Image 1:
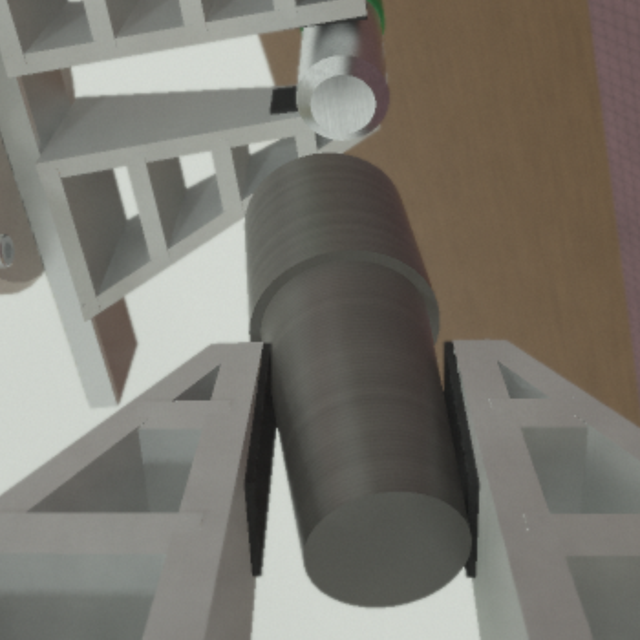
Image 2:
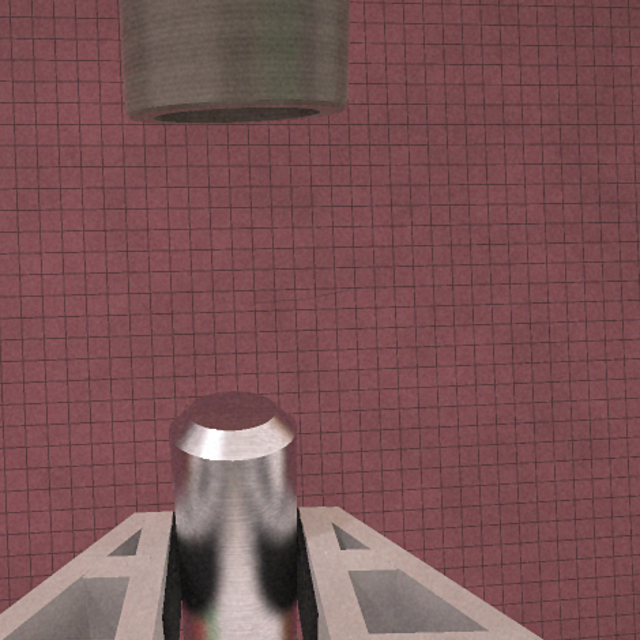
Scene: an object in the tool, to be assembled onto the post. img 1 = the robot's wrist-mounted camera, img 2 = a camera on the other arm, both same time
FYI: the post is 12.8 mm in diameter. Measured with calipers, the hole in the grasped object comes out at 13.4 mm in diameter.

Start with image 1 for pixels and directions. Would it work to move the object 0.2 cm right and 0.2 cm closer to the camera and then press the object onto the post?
Not yet. Swing the object's tail end 6.7° left, pivoting on its leading end. Then make that move, and guide it straight on.
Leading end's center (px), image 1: [324, 222]
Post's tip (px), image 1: [342, 105]
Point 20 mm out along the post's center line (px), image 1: [343, 177]
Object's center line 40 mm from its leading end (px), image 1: [382, 526]
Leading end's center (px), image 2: [235, 115]
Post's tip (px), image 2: [231, 409]
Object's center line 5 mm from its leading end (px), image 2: [234, 47]
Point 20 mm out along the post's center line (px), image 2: [223, 204]
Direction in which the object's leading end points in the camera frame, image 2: [0.03, 0.96, 0.28]
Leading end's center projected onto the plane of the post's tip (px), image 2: [245, 419]
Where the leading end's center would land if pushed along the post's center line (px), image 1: [327, 115]
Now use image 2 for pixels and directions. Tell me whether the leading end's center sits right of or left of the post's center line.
Right
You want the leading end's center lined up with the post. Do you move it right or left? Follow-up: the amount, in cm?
Left, 0.1 cm
